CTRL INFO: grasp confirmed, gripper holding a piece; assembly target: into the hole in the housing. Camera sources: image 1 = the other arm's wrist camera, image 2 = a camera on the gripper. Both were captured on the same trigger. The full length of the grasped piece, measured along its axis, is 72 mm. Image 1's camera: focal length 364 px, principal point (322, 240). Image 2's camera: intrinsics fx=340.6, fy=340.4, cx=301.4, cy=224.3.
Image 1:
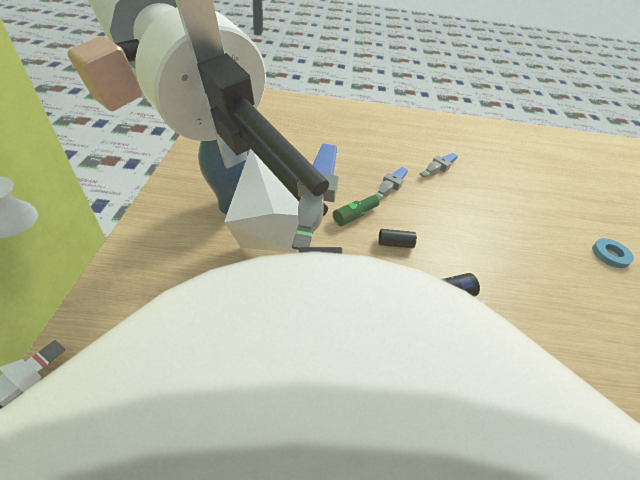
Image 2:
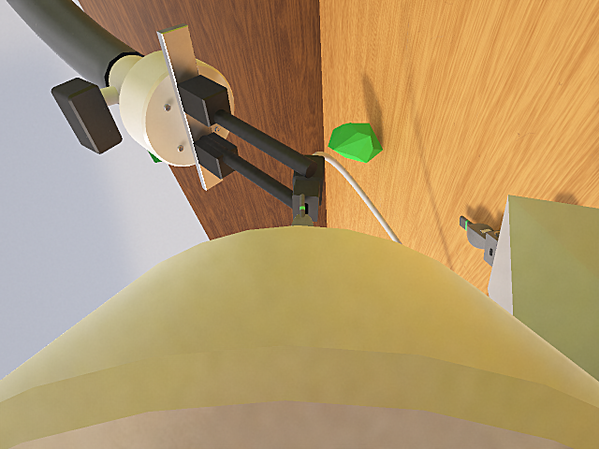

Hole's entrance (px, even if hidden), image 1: (320, 253)
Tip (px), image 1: (299, 248)
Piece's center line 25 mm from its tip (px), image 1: (311, 209)
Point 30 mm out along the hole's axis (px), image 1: (320, 202)
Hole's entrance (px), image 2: (305, 209)
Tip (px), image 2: (302, 198)
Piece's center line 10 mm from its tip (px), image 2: (302, 214)
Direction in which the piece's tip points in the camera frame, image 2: [0.00, -0.87, 0.49]
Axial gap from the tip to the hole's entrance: 1.9 mm
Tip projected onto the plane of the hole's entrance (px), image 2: (302, 195)
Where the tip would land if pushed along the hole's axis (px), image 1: (299, 252)

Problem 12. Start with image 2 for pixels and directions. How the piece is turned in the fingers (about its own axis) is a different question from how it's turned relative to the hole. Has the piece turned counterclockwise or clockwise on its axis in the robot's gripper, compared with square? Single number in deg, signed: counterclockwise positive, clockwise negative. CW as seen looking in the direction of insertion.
0

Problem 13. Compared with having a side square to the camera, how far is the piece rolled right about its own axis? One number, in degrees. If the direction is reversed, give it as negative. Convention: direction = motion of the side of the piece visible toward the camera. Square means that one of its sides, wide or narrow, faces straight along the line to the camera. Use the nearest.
0

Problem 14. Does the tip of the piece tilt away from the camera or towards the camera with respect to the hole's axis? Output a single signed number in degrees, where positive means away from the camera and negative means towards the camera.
-12

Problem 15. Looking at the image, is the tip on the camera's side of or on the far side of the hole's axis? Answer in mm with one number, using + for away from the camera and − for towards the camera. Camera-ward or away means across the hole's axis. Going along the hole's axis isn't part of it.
-9.9

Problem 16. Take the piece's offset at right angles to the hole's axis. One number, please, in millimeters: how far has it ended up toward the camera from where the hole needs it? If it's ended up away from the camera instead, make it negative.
+9.9 mm

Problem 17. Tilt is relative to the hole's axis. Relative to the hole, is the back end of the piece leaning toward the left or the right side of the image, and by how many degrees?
Toward the right side, 7 degrees

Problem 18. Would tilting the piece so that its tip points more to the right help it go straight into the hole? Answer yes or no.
yes
